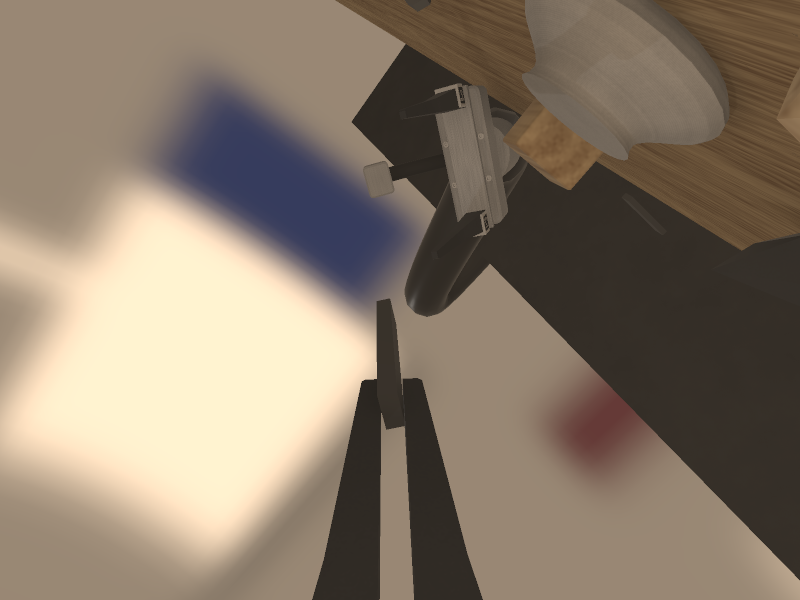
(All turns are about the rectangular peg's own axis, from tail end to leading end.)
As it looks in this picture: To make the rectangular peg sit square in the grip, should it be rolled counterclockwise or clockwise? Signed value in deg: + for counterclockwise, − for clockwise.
-11
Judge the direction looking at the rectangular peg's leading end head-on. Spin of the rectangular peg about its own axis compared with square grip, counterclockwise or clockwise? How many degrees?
Clockwise, 11°
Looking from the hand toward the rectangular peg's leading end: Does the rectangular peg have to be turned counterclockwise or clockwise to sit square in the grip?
Clockwise
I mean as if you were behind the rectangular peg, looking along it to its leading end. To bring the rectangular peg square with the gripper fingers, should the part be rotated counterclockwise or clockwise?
Clockwise
